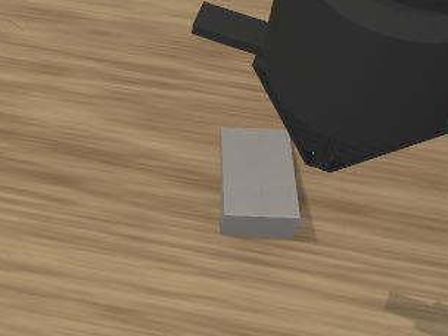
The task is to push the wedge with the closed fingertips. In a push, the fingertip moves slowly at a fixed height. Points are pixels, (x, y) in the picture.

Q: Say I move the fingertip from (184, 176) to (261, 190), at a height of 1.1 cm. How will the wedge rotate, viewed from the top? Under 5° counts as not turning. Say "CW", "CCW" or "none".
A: none

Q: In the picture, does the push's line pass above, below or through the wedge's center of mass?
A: Through it

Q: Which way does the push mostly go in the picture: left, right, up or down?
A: right
